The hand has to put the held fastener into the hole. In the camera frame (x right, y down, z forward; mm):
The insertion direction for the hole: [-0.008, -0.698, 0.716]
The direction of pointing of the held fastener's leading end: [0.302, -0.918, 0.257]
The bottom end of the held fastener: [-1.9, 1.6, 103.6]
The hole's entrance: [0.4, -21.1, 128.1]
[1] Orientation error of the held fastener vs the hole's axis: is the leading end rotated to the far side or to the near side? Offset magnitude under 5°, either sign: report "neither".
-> Near side

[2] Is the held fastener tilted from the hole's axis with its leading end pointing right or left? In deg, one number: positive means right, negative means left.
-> 18

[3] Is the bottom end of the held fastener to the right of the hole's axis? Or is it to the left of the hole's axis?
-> Left

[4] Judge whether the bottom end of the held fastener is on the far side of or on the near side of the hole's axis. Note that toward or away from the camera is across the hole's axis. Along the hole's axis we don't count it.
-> Near side
